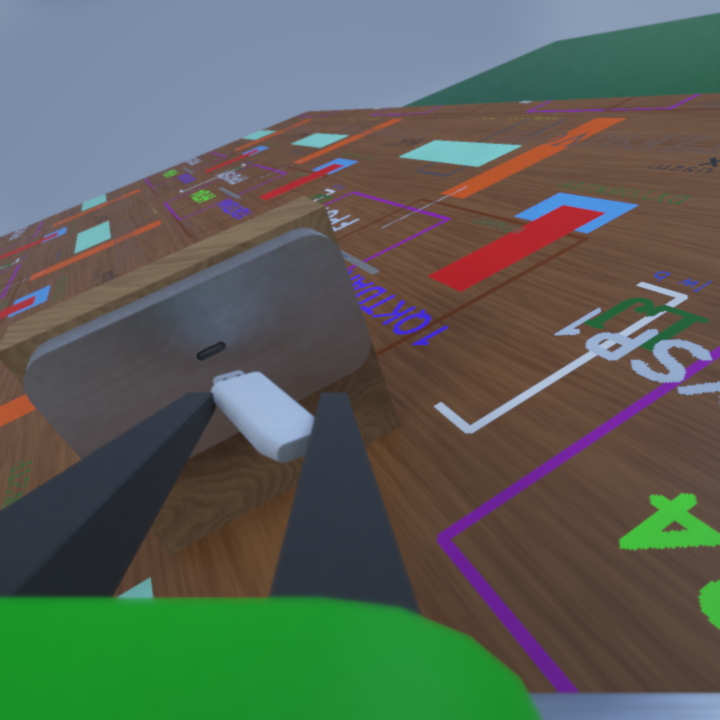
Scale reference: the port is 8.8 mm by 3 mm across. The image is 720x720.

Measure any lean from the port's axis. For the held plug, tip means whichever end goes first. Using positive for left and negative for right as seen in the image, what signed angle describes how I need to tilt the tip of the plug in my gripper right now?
-11.5°

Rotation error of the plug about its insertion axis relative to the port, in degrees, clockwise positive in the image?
+18.7

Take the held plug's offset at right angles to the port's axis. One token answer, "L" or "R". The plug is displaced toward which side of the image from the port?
R

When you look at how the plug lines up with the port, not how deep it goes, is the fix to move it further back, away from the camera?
No

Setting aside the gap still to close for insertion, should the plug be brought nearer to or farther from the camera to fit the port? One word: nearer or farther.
nearer

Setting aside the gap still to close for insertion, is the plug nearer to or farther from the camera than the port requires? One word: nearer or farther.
farther
